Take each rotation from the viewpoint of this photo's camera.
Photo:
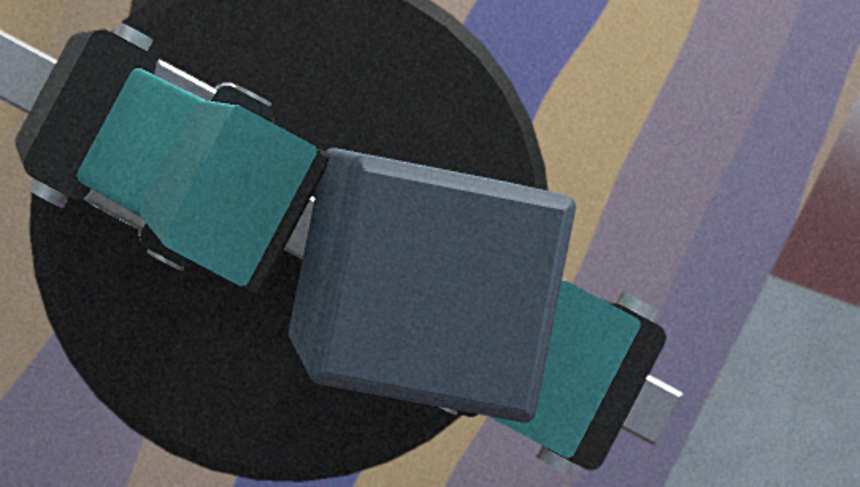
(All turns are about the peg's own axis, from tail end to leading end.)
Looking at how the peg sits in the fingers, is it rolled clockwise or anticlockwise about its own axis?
anticlockwise

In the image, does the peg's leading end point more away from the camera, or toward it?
toward
